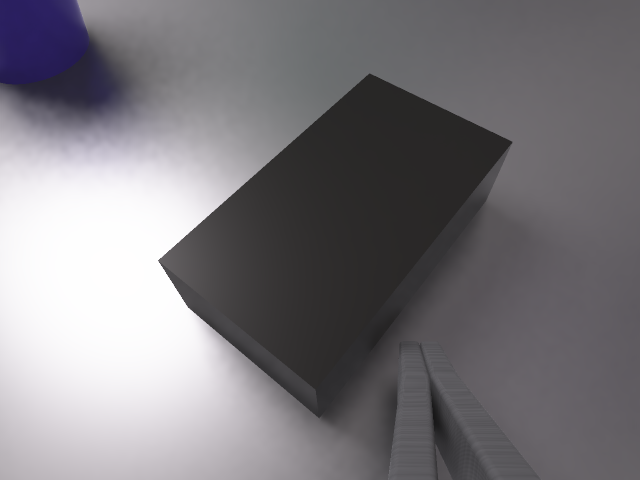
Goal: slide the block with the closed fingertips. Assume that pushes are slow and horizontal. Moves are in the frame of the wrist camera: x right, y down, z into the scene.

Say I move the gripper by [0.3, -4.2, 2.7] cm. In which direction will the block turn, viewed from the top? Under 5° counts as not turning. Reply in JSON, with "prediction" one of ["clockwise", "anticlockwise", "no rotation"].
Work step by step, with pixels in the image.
The push goes from [417, 366] to [409, 235].
In the image, it goes mostly up.
The center of mass is at [347, 226].
The push's line passes right of the center of mass.
Pushing up, right of the center of mass, turns it counterclockwise.
Answer: {"prediction": "anticlockwise"}
